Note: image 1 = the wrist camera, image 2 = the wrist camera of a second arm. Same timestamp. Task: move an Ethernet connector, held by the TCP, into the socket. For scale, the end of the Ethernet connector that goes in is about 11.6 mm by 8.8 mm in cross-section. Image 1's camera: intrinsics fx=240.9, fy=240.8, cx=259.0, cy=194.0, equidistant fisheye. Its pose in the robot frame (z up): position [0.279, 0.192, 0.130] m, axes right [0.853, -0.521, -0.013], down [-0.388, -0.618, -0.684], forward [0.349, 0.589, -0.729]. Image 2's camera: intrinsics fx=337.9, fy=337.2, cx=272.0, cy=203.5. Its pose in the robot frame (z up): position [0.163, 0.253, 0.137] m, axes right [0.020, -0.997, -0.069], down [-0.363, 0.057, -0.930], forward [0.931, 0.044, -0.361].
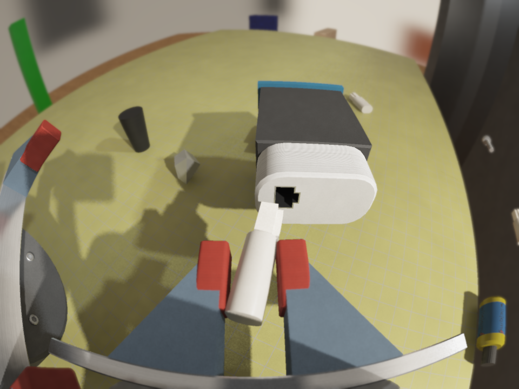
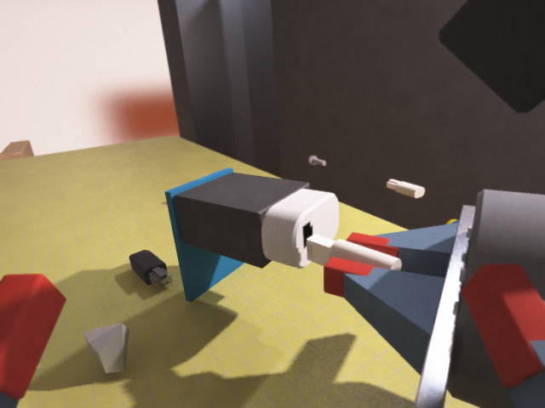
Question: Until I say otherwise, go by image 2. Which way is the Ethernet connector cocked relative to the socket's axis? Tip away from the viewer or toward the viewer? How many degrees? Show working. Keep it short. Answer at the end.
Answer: Tip at [310, 246]
10 mm back along its center line: [326, 252]
If it were straight, that would be at [328, 251]
The difference has a component of 1.1 px toward the viewer
At about 0.82 px/mm, that's 1.1 / 0.82 = 1.3 mm
Its tail end leans asin(1.3 / 10) = 7° that way, so its tip points away from the viewer
Final answer: 7° away
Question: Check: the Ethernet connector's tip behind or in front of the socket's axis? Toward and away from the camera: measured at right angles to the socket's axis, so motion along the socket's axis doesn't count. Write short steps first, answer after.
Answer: Image 2: tip at [310, 246], socket at [306, 234]
Image 1: tip at [269, 211], socket at [284, 197]
Let g be the gap along the axis, d the offset away from image 2's camera, and s the offset downward in image 2
s ≈ 5.4 mm
In image 2 it looks 3.1 mm out along the axis: 0.89 g + 0.45 d - 0.01 s = 3.1
In image 1 it looks -6.1 mm across the axis (right is positive): 0.81 d - 0.59 s = -6.1
Solving: g = 5.4 mm, d = -3.6 mm
Final answer: In front
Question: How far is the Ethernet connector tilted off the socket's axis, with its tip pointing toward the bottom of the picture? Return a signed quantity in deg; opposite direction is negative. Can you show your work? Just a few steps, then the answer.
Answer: Tip at [310, 246]
10 mm back along its center line: [326, 252]
If it were straight, that would be at [328, 251]
The difference has a component of 1.9 px toward the bottom of the picture
At about 2.08 px/mm, that's 1.9 / 2.08 = 0.9 mm
Its tail end leans asin(0.9 / 10) = 5° that way, so its tip points toward the top of the picture
Final answer: -5
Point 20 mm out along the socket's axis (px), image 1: [285, 239]
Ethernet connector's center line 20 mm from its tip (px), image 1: [259, 254]
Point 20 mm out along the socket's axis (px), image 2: [342, 243]
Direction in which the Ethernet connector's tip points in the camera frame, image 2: [-0.71, -0.21, 0.67]
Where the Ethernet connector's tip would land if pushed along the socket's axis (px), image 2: [301, 244]
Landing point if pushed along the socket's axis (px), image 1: [269, 201]
